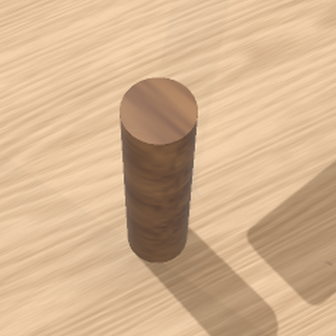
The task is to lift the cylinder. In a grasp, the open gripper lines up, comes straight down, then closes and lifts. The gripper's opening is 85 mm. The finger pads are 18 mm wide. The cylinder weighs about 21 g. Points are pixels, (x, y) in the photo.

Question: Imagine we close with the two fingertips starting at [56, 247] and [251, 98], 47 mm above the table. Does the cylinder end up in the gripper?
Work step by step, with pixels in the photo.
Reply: Way in: clear.
The fingers overlap it by 40 mm from their tips.
Width at the pads: 22 mm
Once gripped, the pads press on it head-on.
Weight: about 21 g
Center of mass: [158, 181], 3 mm horizontally from the middle of where it's gripped
The pads can hold that.
Answer: Yes
